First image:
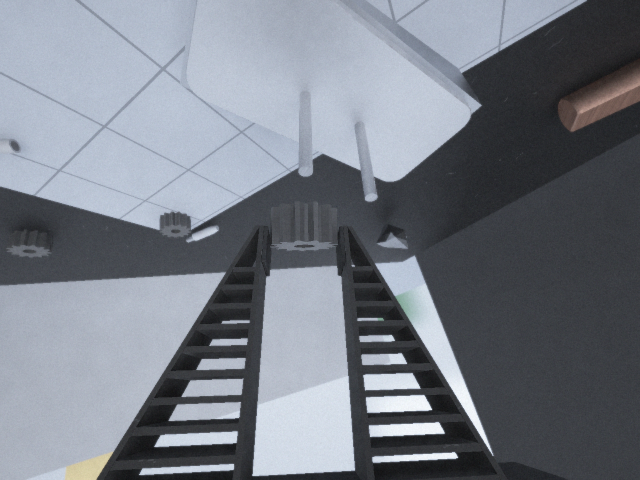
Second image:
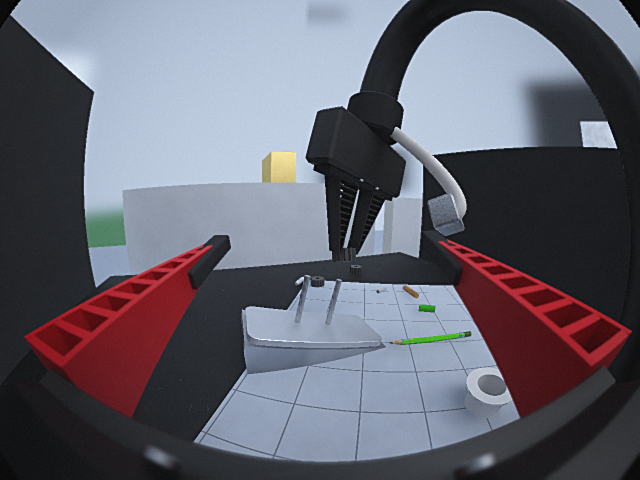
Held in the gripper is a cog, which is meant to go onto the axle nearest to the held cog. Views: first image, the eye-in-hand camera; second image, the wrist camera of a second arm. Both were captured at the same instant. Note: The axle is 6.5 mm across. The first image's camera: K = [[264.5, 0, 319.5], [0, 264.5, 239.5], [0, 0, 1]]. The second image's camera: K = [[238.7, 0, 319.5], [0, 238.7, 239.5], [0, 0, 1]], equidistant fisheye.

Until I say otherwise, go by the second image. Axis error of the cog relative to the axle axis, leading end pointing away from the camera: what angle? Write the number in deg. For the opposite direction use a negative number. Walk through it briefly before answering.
If it were straight, the cog would be seen about 80° from end-on
It's seen about 92° from end-on
Its rear end leans 92 - 80 = 12° away from the camera, so its leading end points towards the camera
=> -12
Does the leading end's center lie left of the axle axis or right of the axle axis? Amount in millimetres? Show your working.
Leading end at (344, 261), axle at (339, 279)
Gap along the axis ≈ 22.0 mm
Pushed straight on, it lands at (339, 279)
Its miss has a component of 0.3 px right
Scale that way ≈ 0.88 px/mm
Offset = 0.3 / 0.88 = 0.3 mm
=> Right, 0.3 mm
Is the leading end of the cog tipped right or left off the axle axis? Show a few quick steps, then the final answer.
Leading end at (344, 261)
10 mm back along its center line: (343, 252)
If it were straight, that would be at (346, 252)
The difference has a component of 2.6 px left
At about 0.89 px/mm, that's 2.6 / 0.89 = 2.9 mm
Its rear end leans asin(2.9 / 10) = 17° that way, so its leading end points right
=> Right
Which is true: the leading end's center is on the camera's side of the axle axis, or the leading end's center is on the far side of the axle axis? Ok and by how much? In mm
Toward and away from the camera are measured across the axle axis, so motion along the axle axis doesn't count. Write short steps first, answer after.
The second image: leading end at (344, 261), axle at (339, 279)
The first image: leading end at (304, 211), axle at (305, 171)
Let g be the gap along the axis, d the offset away from the second image's camera, and s the offset to the right in the second image
s ≈ 0.3 mm
In the second image it looks 21.5 mm out along the axis: 0.97 g + 0.25 d = 21.5
In the first image it looks -0.8 mm across the axis (right is positive): -0.83 d - 0.56 s = -0.8
Solving: g = 22.0 mm, d = 0.8 mm
=> Far side, 0.8 mm
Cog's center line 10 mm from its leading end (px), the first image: (304, 235)
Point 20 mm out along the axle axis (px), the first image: (305, 207)
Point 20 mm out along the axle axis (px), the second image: (343, 263)
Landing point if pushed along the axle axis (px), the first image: (303, 171)
